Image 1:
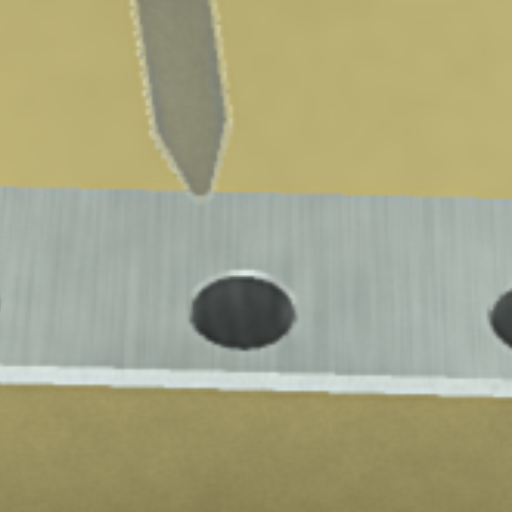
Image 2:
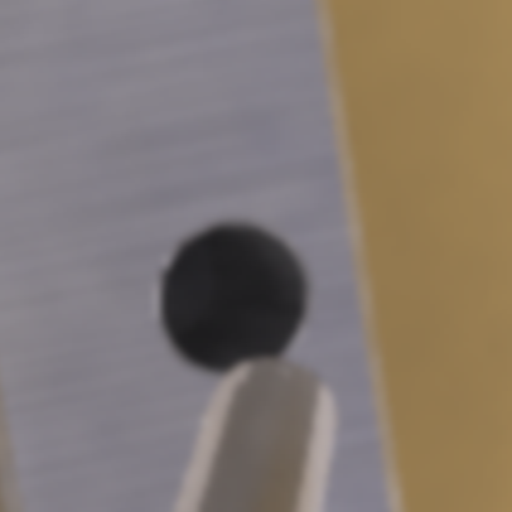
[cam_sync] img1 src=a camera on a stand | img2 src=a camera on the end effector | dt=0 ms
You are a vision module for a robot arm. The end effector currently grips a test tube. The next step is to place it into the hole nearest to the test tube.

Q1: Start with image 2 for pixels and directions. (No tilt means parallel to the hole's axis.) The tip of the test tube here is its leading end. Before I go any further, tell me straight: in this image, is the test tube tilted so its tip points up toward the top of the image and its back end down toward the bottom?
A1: Yes

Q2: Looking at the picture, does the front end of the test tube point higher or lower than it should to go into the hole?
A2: higher

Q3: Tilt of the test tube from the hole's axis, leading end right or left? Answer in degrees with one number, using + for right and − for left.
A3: 16

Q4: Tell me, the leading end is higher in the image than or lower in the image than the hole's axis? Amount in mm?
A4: Lower, 5.7 mm
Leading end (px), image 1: [202, 198]
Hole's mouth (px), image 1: [242, 309]
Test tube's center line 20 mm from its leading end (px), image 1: [178, 37]
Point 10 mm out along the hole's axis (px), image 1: [246, 251]
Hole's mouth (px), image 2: [234, 299]
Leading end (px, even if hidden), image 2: [279, 383]
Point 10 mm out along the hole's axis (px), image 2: [258, 306]
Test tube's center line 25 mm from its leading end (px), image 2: [253, 493]
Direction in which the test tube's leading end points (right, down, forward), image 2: [0.24, -0.42, 0.88]
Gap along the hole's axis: 17.6 mm
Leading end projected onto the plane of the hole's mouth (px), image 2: [235, 365]
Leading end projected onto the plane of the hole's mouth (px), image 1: [198, 303]

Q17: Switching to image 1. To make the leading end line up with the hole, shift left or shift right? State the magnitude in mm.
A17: Right, 5.7 mm

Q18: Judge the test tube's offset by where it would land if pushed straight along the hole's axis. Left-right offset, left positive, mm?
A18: 5.7 mm
